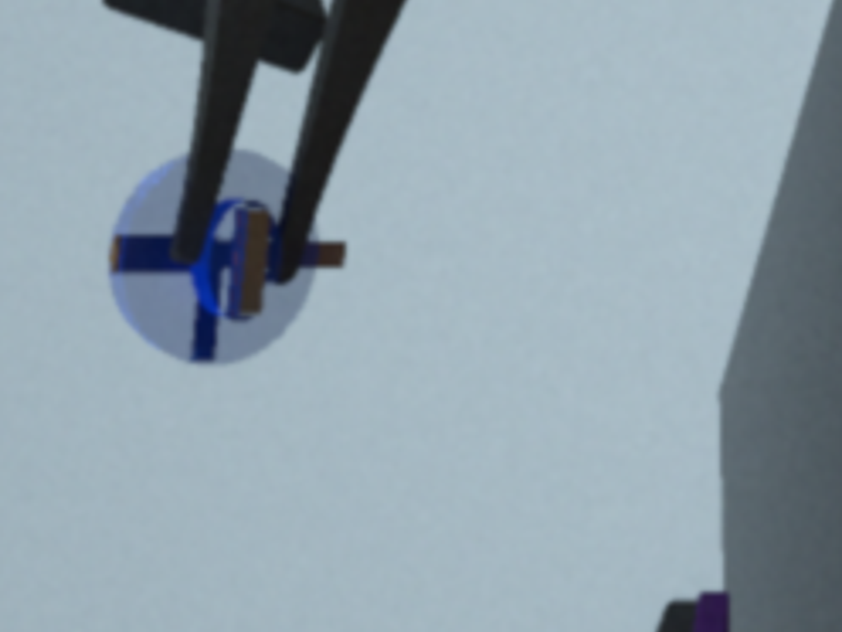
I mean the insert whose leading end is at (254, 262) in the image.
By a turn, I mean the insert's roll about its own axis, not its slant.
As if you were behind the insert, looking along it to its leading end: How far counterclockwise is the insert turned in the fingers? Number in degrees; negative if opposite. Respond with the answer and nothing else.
-14
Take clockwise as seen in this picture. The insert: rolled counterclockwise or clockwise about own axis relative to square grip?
counterclockwise
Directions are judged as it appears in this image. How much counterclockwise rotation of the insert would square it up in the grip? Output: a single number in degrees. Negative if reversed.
-14
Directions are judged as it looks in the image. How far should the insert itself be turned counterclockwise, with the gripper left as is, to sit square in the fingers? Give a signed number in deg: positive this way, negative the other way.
-14
